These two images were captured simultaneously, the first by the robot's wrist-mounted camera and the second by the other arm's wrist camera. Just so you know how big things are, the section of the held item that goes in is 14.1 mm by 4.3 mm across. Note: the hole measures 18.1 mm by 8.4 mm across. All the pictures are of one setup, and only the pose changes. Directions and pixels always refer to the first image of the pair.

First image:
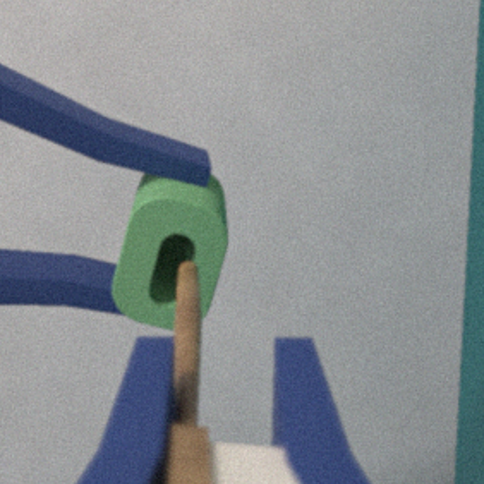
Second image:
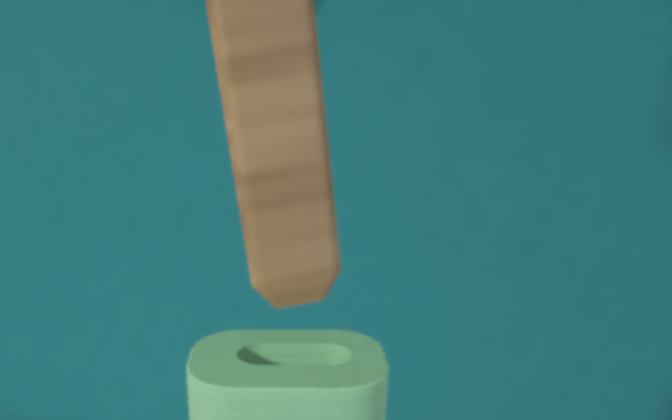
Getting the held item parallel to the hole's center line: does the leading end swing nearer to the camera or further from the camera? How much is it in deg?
8° nearer
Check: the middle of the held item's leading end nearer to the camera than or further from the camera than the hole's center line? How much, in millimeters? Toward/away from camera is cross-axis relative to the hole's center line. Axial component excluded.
2 mm further
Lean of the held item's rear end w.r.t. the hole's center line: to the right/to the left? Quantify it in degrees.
0°
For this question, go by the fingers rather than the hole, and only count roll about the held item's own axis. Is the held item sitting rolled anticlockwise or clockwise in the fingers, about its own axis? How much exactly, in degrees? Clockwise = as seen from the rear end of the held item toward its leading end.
5° clockwise
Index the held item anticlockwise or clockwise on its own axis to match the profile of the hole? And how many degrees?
10° clockwise
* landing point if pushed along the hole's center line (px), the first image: (187, 278)

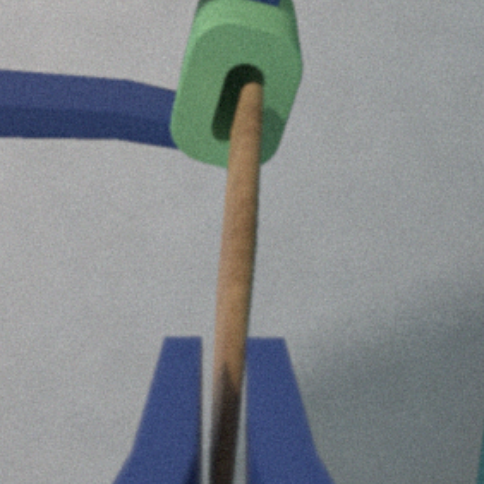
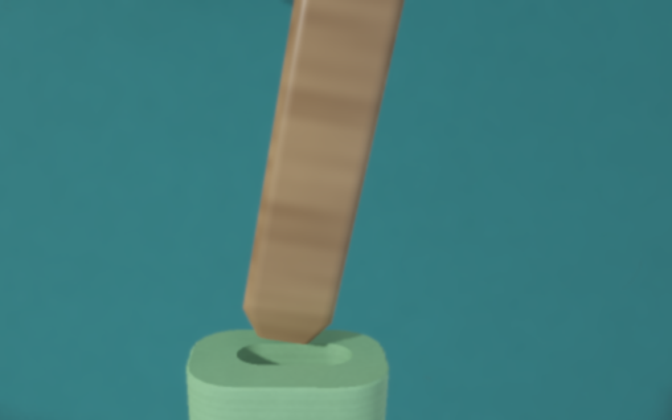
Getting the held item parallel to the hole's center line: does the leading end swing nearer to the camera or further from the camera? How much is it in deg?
10° further
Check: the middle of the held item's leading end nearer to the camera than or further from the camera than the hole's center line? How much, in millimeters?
1 mm nearer
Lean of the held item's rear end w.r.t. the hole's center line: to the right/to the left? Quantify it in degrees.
2° left
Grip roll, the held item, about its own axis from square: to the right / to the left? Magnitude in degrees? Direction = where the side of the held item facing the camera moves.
12° right
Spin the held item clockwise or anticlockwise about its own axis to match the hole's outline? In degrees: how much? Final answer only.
3° clockwise
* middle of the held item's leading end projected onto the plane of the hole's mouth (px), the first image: (248, 100)

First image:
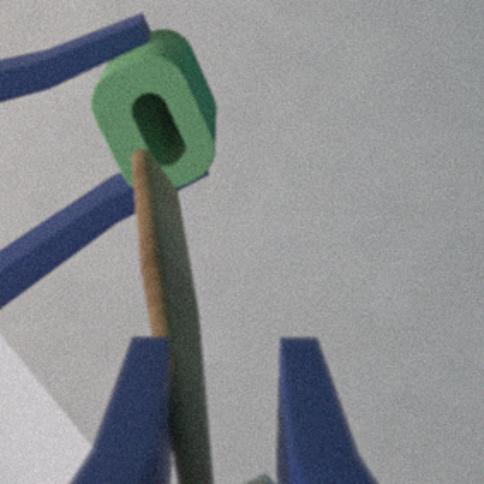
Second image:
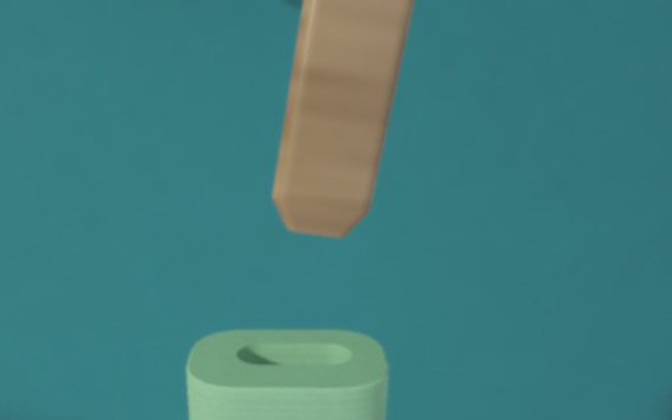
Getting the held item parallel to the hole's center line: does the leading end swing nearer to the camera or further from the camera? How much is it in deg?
5° further
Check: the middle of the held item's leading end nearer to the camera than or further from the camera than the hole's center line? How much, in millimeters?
3 mm further
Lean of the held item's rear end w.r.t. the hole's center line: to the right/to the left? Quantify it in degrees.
8° right
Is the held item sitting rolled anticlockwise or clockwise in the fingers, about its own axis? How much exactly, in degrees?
31° anticlockwise
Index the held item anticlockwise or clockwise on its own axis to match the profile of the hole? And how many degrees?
8° clockwise
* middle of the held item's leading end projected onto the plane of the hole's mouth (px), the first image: (160, 143)

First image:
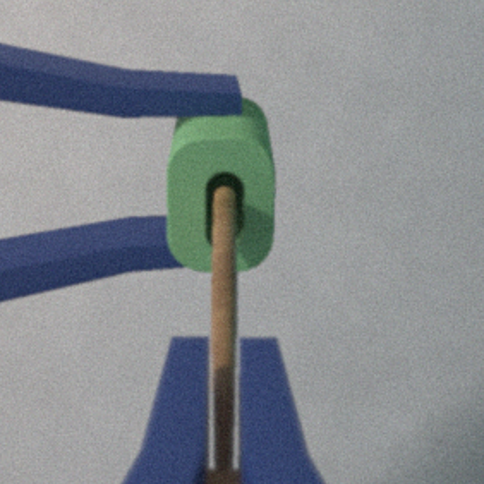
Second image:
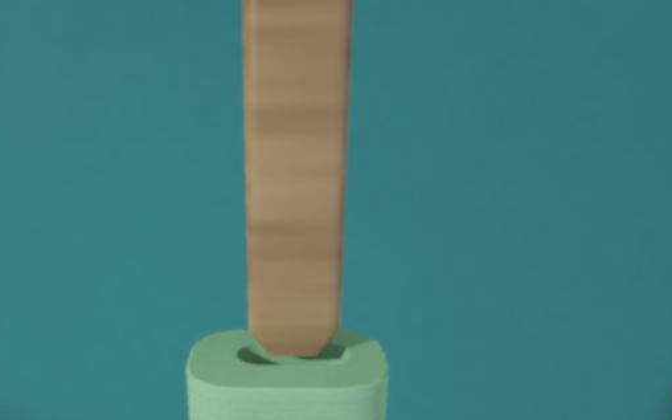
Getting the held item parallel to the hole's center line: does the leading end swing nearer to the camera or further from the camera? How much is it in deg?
0°
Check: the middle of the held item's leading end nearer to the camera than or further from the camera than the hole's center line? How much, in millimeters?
0 mm
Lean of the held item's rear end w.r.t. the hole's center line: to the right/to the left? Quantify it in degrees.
0°
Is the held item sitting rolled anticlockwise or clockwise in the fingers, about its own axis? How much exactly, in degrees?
0°
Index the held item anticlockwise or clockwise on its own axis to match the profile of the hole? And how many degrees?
0°
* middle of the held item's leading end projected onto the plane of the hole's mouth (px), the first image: (224, 212)
